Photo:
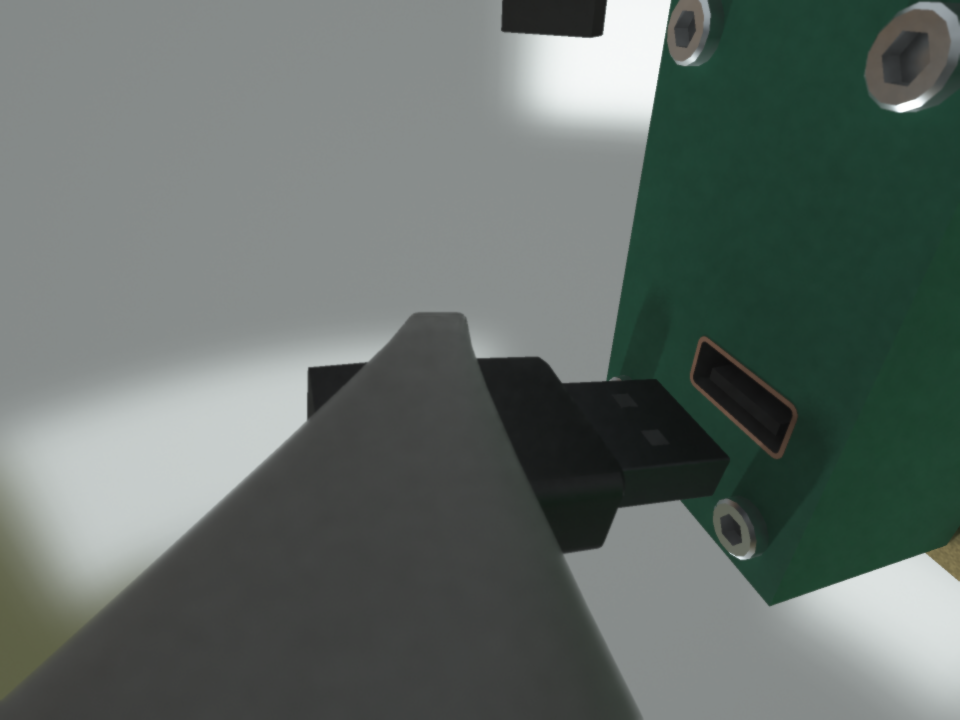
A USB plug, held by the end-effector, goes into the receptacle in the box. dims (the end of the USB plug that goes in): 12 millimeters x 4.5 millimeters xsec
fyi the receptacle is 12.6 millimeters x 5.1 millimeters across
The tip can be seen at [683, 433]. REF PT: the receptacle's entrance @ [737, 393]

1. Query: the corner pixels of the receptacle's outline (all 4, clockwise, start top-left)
[703, 339], [795, 411], [777, 456], [692, 379]
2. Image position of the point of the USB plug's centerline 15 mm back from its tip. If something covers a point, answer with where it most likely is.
[538, 445]
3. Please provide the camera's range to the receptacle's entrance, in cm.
6.2 cm
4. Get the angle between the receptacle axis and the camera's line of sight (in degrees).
51°
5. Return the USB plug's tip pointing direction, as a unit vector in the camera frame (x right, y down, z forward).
[0.94, -0.03, 0.34]
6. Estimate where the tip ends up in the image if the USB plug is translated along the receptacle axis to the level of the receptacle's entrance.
[738, 420]
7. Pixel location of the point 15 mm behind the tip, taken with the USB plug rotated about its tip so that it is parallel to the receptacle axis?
[536, 467]
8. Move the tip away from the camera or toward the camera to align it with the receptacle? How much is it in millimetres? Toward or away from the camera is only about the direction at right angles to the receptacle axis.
toward, 0.9 mm
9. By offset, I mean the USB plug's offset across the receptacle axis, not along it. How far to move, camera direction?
0.9 mm toward the camera.
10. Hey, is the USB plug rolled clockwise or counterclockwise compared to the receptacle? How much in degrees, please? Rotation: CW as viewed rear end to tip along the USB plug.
clockwise, 1°
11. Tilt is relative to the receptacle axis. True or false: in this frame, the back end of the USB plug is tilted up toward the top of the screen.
True
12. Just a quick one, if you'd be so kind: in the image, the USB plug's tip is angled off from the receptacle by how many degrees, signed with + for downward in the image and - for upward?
+7°
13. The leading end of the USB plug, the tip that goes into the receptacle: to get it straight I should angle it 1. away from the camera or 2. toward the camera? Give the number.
2
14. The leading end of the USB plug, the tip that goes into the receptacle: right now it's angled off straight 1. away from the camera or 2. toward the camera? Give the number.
1
